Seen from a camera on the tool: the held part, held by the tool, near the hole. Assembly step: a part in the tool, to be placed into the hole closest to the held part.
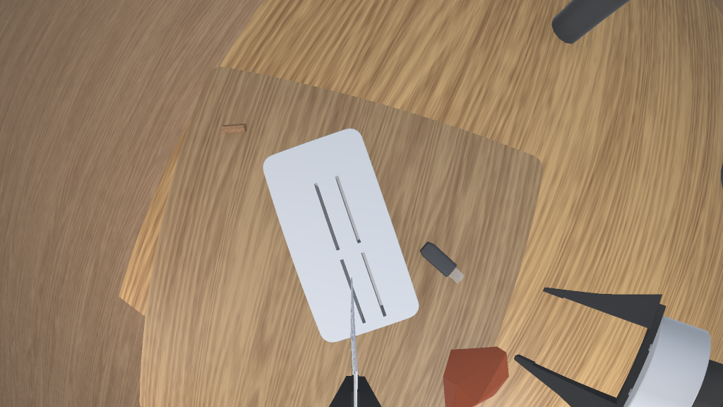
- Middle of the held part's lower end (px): [351, 313]
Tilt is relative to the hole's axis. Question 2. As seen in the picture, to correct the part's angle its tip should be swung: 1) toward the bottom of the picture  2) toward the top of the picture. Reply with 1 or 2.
1
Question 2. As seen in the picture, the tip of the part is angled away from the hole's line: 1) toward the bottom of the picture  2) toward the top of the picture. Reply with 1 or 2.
2
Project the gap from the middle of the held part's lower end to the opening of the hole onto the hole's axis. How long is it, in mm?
Hard to tell from nearly end-on: probably 33 to 61 mm. A side view would help.
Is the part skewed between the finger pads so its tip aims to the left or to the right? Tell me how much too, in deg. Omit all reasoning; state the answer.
2° left
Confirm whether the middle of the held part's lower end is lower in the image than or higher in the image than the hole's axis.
Lower
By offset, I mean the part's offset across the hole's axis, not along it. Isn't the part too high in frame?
No
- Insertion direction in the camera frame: [-0.02, 0.03, 1.00]
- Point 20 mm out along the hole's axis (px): [352, 298]
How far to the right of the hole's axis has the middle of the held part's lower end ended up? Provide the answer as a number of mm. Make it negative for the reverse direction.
-0.7
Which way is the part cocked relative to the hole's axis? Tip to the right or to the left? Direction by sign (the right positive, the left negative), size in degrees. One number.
-2
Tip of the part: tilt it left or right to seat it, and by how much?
Right by 2°
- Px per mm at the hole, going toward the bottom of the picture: 1.2
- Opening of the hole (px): [353, 292]
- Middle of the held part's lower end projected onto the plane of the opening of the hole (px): [352, 295]
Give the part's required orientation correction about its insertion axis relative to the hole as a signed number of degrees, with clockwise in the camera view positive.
-19°
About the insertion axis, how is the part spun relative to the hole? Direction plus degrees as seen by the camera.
CW 19°
